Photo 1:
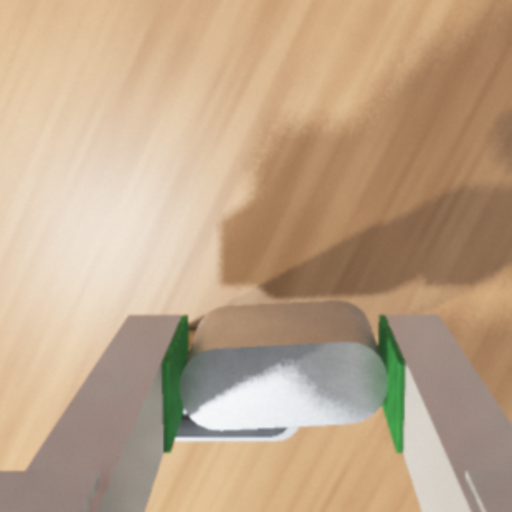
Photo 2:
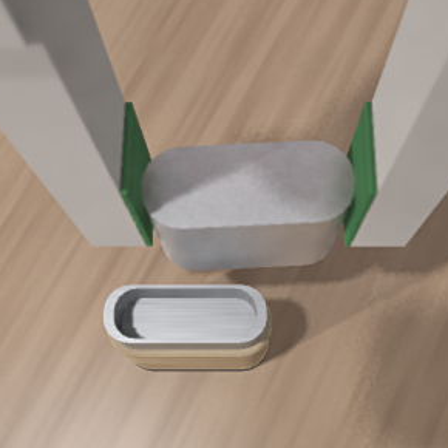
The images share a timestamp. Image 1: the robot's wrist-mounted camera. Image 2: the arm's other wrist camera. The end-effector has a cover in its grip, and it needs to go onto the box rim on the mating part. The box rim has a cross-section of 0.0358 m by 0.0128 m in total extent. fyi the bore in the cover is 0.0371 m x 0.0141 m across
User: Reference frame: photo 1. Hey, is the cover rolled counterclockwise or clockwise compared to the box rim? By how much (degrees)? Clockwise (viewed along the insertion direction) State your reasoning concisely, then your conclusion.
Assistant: Across its leading end, its midline runs from (196, 341) to (370, 333)
Matched to the box rim, that would run from (196, 337) to (370, 337)
So it's rolled about 3° counterclockwise
So: Counterclockwise, 3 degrees
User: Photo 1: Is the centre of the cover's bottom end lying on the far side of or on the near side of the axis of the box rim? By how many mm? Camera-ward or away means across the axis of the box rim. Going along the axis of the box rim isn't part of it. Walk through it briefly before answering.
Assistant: Photo 1: leading end at (283, 337), box rim at (222, 414)
Photo 2: leading end at (248, 233), box rim at (185, 313)
Let g be the gap along the axis, d the offset away from photo 1's camera, and s the offset to the right in photo 1
s ≈ 11.9 mm
In photo 1 it looks -18.8 mm out along the axis: 0.39 g + 0.92 d - 0.07 s = -18.8
In photo 2 it looks 9.9 mm out along the axis: 0.21 g - 0.82 d - 0.53 s = 9.9
Solving: g = 0.3 mm, d = -19.7 mm
So: Near side, 19.7 mm
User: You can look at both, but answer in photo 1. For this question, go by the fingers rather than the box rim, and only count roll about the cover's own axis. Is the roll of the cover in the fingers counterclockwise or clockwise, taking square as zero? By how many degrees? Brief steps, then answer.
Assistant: Across its leading end, its midline runs from (196, 341) to (370, 333)
Square in the fingers, that would run from (196, 337) to (370, 337)
So it's rolled about 3° counterclockwise
So: Counterclockwise, 3 degrees
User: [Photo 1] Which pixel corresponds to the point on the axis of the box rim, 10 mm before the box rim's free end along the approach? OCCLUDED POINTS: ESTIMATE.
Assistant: (219, 432)
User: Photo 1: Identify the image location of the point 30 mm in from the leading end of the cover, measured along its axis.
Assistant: (283, 386)
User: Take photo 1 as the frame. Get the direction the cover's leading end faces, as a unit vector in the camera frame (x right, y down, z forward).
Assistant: [0.00, -0.18, 0.98]
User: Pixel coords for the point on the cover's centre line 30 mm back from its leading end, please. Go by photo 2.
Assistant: (248, 183)
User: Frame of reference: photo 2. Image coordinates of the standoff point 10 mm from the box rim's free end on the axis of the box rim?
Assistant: (180, 303)
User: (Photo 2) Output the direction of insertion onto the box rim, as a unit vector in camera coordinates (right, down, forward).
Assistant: [0.00, 0.30, 0.96]
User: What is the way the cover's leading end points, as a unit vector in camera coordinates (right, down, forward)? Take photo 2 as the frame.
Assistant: [0.00, 0.30, 0.96]
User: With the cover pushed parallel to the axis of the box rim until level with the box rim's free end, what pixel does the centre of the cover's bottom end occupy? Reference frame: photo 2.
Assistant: (248, 234)
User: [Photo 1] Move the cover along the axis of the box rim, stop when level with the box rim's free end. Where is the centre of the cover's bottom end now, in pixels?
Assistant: (283, 337)
